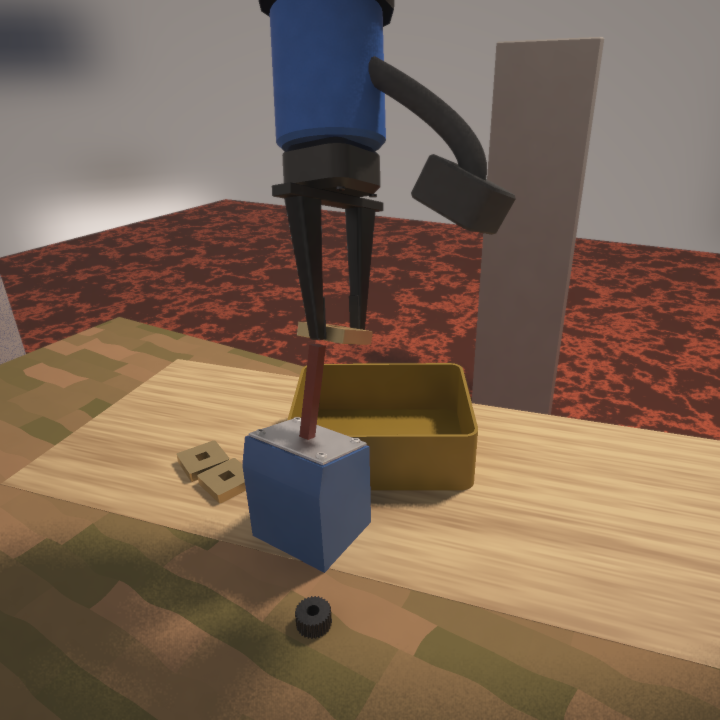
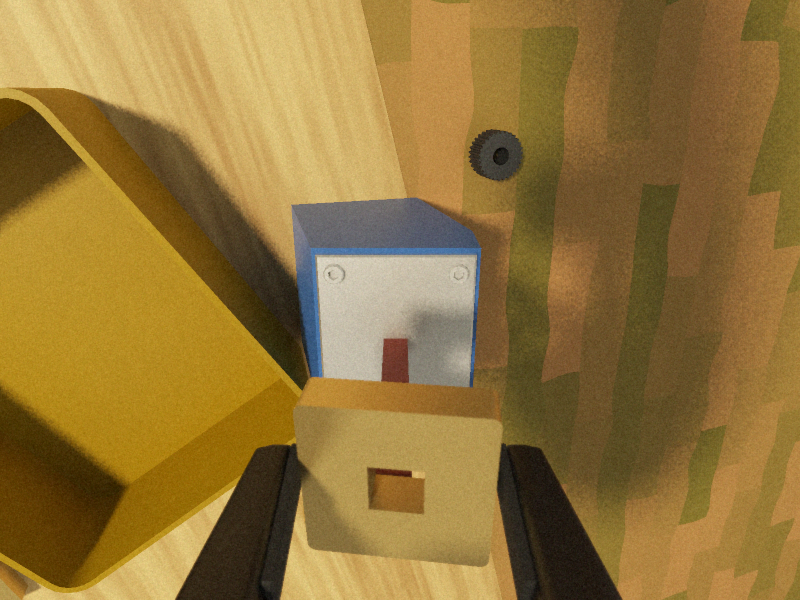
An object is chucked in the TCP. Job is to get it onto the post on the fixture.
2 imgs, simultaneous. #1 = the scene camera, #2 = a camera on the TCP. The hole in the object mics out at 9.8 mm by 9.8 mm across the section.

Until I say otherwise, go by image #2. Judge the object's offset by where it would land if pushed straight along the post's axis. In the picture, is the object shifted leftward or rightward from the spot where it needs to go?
It's shifted rightward.
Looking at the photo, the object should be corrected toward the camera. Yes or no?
No
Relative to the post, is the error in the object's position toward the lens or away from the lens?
Toward the lens
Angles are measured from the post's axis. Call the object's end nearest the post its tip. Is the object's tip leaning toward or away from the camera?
It's leaning toward the camera.
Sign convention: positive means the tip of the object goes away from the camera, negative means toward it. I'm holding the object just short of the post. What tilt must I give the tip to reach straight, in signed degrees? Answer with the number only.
4
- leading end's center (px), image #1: (334, 340)
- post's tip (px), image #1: (317, 345)
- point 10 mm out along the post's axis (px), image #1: (319, 329)
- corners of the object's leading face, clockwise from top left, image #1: (295, 335), (327, 336), (371, 344), (341, 343)
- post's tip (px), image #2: (393, 488)
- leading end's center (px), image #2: (401, 456)
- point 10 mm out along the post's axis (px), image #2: (393, 526)
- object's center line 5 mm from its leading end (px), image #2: (398, 476)
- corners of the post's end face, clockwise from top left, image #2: (375, 473), (412, 473), (411, 502), (376, 502)
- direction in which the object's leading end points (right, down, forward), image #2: [0.12, -0.42, 0.90]
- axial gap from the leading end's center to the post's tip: 6.3 mm
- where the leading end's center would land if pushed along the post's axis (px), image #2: (401, 435)
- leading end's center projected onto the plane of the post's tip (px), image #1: (333, 350)
